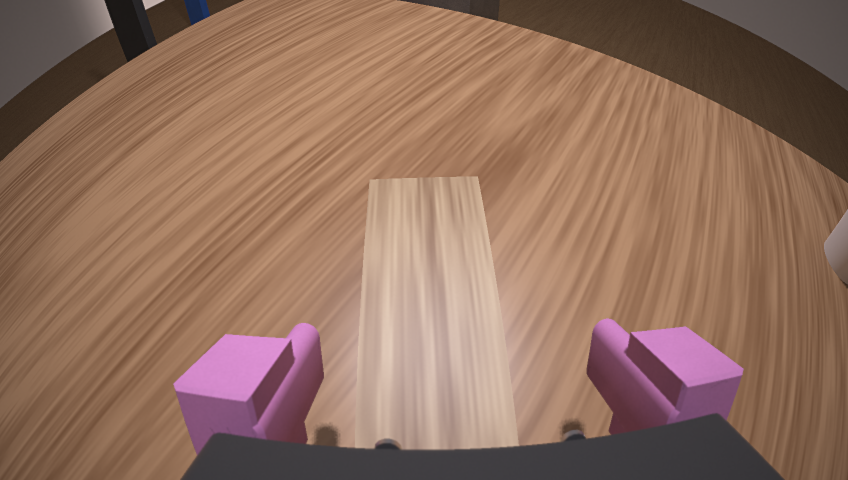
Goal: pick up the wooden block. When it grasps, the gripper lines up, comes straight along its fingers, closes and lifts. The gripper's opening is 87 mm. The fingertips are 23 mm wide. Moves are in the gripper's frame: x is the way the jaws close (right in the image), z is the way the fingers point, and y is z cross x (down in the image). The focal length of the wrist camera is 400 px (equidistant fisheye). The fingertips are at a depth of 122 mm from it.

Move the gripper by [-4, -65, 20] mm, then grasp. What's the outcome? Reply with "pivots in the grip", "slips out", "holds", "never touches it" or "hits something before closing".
never touches it

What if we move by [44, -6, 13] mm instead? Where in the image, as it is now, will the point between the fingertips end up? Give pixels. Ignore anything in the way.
[579, 318]
